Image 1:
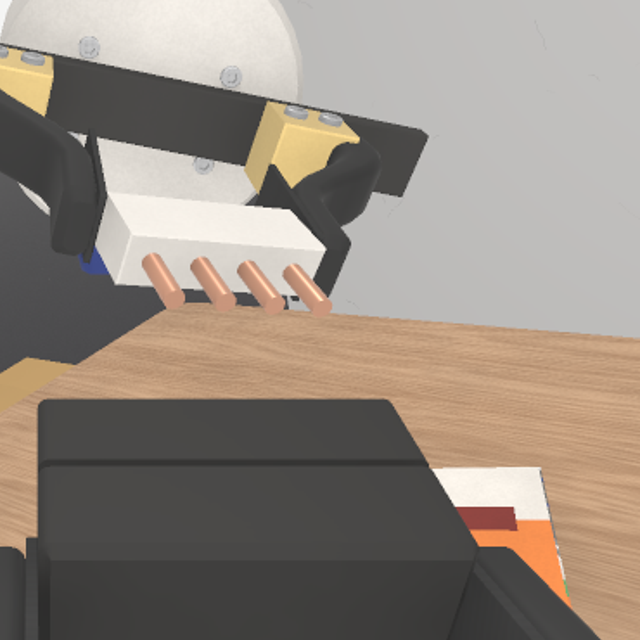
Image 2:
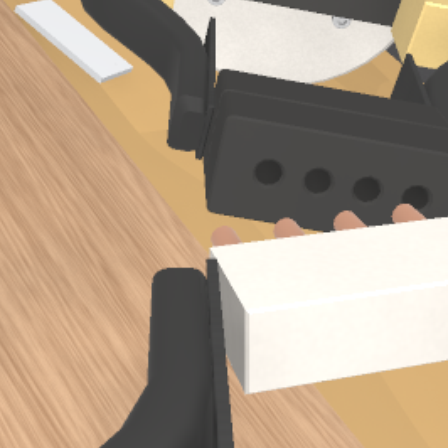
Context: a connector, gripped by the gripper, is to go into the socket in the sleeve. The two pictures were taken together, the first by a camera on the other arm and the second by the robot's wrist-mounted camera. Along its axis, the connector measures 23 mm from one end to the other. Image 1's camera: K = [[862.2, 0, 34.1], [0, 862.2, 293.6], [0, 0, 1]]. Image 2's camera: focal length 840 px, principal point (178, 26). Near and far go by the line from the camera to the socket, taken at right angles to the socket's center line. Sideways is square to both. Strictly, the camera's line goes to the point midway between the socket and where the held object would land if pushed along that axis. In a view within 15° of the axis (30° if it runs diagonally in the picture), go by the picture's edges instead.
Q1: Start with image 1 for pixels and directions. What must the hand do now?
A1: Tilt the connector's back end 9.1 degrees right and 9.9 degrees farther from the camera, pivoting on its leading end. Twist it 11.5 degrees clockwise, as seen from its back end. Shift the connector 12 mm left and 2 mm farther from the camera. Then push it straight in.
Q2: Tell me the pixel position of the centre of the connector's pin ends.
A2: (250, 304)
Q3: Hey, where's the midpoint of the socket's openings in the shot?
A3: (208, 454)
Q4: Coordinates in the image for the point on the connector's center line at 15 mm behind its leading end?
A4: (211, 250)
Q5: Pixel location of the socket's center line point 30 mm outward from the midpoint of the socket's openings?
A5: (173, 326)
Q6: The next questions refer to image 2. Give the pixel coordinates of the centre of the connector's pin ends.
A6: (315, 226)
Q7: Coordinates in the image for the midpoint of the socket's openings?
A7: (343, 186)
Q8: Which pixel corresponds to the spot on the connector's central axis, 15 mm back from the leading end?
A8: (368, 286)
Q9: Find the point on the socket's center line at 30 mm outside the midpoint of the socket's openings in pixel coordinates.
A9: (389, 297)
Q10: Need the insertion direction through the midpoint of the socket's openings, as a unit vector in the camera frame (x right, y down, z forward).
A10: [0.00, -0.27, 0.96]
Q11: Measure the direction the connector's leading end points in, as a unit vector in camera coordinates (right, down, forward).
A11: [-0.23, -0.21, 0.95]
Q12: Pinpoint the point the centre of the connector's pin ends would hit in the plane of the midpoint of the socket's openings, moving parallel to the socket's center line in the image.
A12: (288, 141)
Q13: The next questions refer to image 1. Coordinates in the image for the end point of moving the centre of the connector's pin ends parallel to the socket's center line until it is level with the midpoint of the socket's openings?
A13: (299, 415)
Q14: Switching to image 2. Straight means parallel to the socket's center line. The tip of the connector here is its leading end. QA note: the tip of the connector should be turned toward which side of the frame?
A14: Right
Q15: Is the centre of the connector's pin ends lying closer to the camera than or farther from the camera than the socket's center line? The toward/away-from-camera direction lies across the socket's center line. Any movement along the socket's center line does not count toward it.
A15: closer
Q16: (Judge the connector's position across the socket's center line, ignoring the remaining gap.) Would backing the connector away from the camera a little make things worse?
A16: No
